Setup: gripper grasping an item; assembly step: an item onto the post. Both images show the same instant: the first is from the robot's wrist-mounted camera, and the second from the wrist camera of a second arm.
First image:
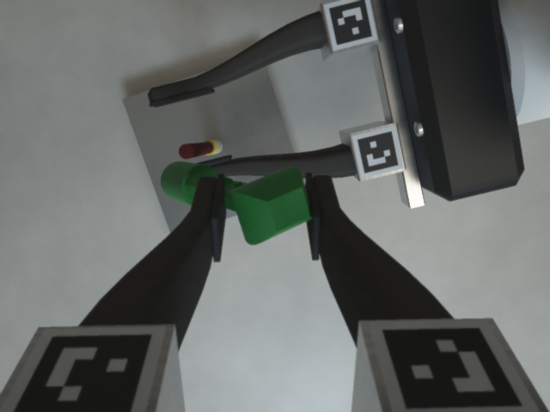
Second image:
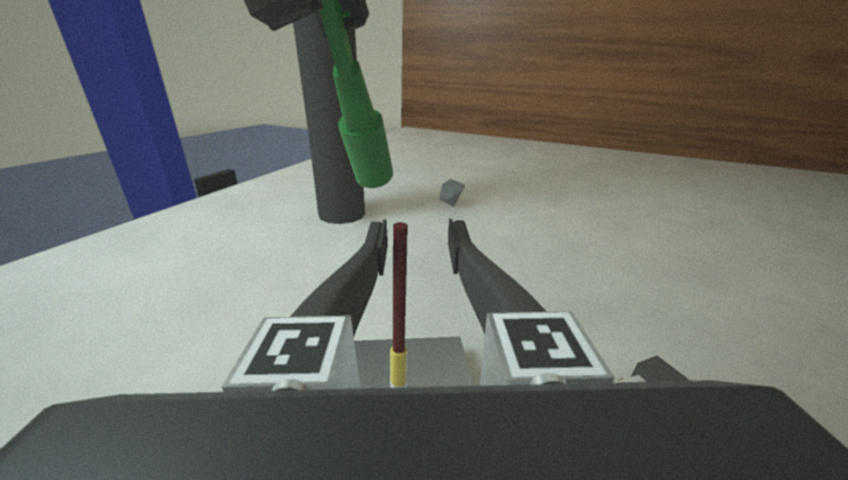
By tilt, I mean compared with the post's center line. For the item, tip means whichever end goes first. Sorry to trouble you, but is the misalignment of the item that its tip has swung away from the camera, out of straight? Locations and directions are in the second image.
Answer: Yes

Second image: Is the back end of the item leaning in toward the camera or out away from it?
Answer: toward

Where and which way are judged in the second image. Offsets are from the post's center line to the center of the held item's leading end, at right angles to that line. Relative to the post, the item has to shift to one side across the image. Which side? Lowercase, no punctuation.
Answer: right

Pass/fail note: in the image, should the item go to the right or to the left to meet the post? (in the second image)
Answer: To the right

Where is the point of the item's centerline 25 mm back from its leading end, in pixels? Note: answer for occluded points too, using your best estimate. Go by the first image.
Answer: [207, 188]

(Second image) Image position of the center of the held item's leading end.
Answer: [374, 175]

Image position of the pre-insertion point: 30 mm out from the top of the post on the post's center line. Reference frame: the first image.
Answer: [169, 154]

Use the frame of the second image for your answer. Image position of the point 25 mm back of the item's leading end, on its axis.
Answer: [357, 109]

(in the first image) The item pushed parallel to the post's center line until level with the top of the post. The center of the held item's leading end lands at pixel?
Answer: [188, 176]

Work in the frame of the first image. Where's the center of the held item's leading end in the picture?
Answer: [179, 180]

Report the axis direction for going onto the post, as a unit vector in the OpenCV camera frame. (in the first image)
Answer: [0.00, -0.13, 0.99]

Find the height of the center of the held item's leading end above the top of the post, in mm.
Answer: 17.7

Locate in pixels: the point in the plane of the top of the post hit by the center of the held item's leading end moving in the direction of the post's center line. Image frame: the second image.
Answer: [376, 222]

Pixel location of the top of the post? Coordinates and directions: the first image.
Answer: [186, 151]

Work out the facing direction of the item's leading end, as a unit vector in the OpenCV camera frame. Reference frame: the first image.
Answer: [-0.48, -0.12, 0.87]

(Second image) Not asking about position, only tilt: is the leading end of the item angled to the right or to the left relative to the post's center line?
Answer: Right

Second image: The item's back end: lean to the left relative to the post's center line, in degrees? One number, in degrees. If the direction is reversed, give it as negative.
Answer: 9

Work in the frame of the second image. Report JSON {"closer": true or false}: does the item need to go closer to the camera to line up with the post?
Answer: {"closer": true}

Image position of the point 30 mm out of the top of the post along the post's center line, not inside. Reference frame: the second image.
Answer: [401, 139]

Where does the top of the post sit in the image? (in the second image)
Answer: [400, 225]

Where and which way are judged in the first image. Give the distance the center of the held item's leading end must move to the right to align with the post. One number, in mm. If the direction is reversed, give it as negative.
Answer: -0.6

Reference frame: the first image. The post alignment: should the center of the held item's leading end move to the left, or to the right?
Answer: Left
